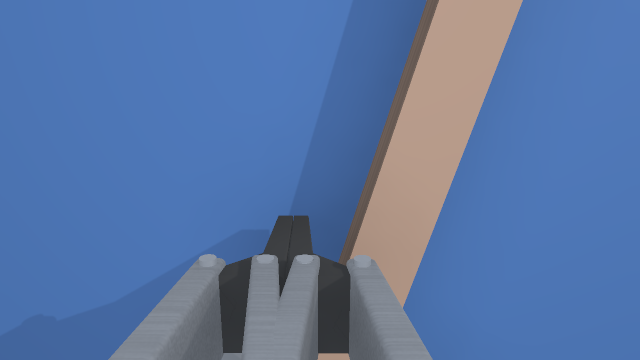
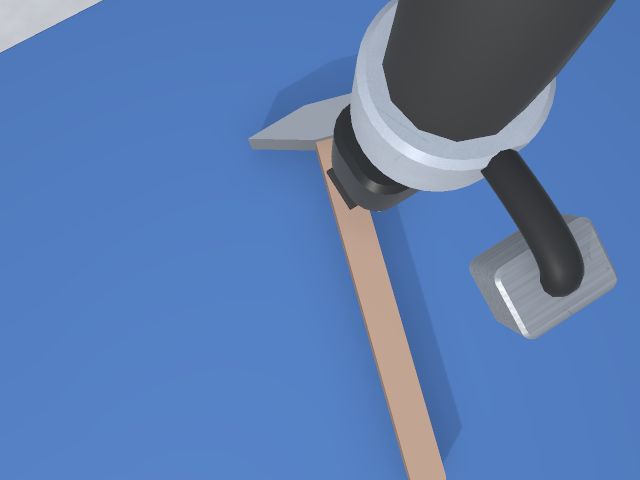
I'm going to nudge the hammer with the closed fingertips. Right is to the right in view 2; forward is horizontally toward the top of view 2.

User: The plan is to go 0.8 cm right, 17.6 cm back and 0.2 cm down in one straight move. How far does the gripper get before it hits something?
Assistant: About 2.4 cm
